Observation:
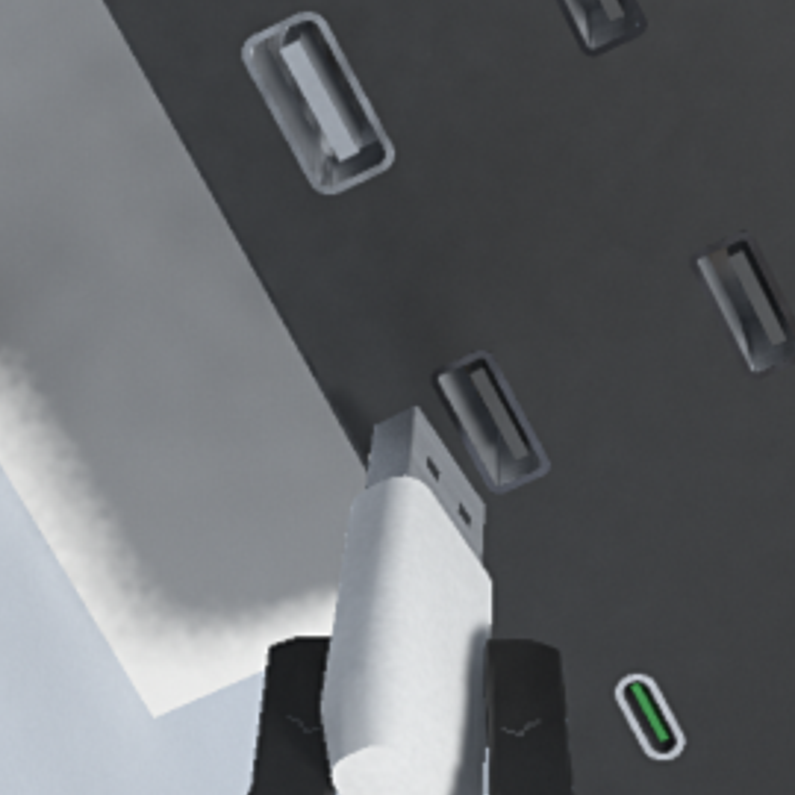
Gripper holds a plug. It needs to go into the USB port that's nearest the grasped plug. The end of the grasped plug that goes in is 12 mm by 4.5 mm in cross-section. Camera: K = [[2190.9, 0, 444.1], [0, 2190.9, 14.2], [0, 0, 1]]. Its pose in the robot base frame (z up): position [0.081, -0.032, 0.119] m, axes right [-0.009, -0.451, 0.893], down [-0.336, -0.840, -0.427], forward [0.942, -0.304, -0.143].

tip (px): (429, 465)
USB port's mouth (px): (490, 422)
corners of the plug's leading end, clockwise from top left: (372, 424), (416, 403), (485, 505), (442, 526)
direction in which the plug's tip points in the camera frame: [0.05, -0.37, 0.93]
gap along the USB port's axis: 8.7 mm
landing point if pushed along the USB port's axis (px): (433, 422)
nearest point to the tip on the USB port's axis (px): (489, 465)
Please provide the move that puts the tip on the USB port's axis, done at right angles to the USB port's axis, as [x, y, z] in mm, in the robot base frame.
[-0.2, -2.3, 4.7]
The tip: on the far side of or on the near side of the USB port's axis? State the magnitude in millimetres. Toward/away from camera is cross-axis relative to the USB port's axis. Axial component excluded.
0.3 mm to the far side
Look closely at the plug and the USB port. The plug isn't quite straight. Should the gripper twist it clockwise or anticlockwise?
clockwise
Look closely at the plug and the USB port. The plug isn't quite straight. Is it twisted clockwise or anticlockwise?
anticlockwise
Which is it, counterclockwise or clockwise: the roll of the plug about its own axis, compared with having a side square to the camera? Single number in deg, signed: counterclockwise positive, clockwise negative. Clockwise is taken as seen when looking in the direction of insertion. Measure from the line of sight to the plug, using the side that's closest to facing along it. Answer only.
35.2
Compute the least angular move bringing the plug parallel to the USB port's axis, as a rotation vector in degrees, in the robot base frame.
[0, 4, -5]
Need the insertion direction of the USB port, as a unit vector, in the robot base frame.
[1.00, -0.08, 0.00]
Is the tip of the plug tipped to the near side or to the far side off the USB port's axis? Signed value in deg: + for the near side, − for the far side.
6.4
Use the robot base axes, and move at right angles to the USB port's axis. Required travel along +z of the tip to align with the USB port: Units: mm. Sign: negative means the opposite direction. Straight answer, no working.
4.7
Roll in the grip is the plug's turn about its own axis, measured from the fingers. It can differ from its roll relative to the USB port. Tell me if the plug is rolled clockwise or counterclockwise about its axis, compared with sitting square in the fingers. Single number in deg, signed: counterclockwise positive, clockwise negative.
31.6
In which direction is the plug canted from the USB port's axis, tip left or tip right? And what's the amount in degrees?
0.8° right
